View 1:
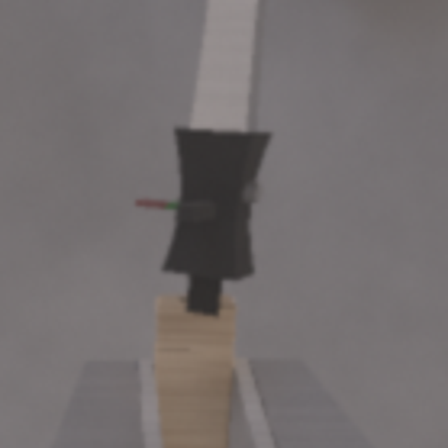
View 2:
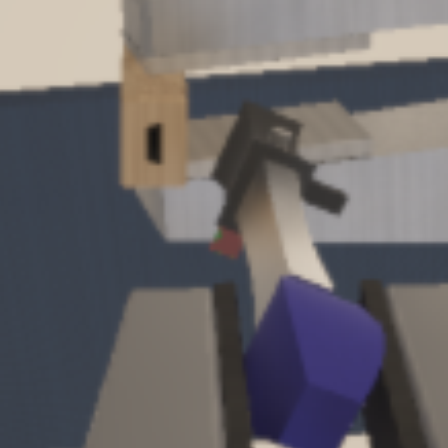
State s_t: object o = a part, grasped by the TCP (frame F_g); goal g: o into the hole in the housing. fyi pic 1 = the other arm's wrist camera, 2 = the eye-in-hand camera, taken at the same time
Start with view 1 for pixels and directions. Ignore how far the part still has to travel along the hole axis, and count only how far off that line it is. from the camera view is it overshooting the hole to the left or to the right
to the right
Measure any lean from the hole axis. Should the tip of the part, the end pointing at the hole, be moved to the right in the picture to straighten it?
Yes
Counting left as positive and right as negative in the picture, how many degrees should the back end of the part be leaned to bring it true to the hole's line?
3°
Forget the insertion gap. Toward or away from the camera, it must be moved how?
Away from the camera
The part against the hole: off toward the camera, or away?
toward the camera
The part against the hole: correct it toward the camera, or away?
away
